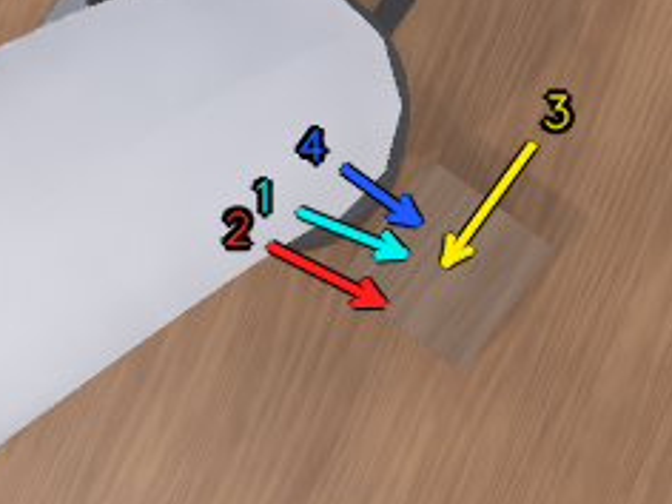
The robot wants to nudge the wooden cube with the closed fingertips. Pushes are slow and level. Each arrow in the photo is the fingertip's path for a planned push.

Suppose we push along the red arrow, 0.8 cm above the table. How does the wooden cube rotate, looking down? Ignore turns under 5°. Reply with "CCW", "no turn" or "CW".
CCW

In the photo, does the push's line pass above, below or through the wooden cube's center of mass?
Below it

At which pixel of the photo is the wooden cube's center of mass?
(443, 267)

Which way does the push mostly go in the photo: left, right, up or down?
right

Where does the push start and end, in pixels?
From (271, 247) to (380, 302)
